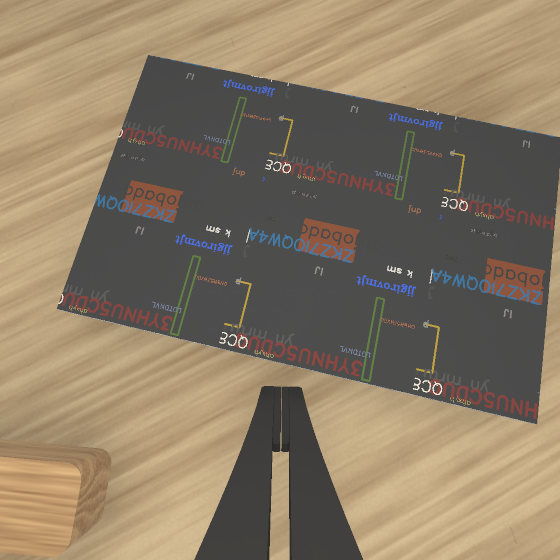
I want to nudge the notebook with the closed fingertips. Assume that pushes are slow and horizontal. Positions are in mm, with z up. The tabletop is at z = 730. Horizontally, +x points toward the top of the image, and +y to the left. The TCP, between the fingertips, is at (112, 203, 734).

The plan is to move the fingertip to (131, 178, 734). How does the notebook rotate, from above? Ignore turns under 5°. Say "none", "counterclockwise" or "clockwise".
counterclockwise
